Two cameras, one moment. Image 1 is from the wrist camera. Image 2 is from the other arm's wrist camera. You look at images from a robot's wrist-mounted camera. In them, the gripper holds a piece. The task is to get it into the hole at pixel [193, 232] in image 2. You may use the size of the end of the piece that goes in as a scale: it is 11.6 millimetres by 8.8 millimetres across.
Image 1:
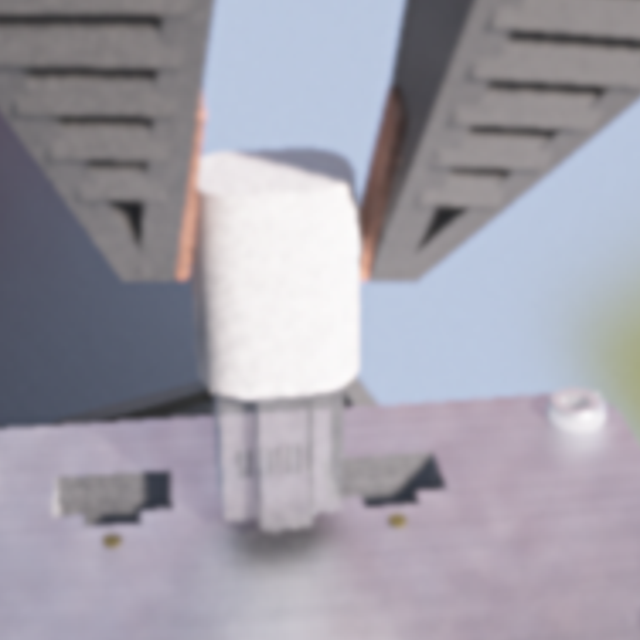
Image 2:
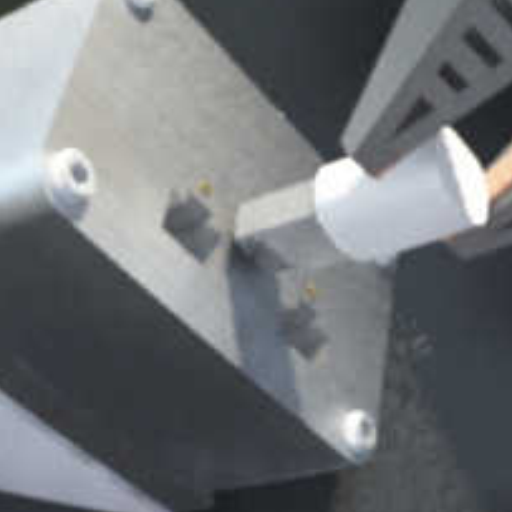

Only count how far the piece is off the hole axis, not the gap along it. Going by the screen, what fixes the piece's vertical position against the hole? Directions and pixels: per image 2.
Bring it higher
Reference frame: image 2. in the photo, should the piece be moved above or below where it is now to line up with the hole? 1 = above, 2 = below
1
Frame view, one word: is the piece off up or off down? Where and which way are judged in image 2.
down
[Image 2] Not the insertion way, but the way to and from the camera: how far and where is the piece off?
12 mm too far from the camera
